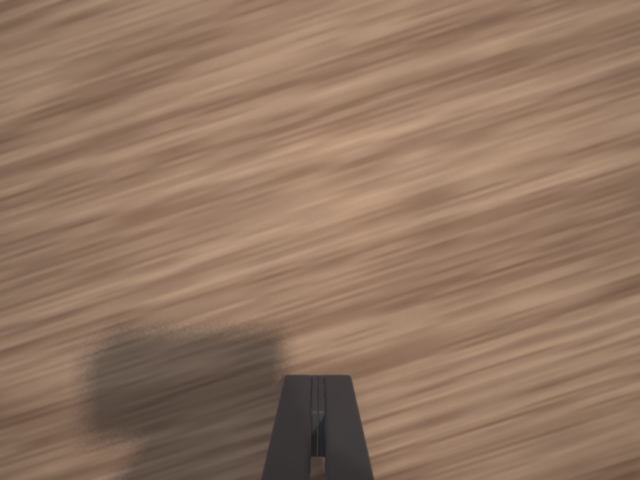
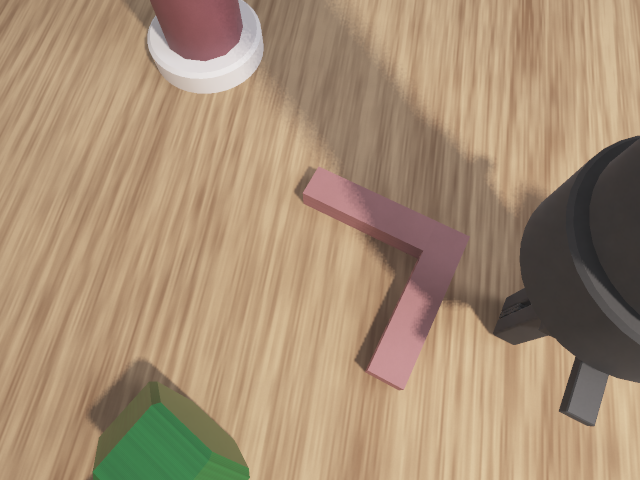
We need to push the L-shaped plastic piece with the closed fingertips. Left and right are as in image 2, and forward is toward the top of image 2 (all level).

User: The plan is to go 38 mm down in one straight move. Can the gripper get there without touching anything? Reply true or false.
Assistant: false
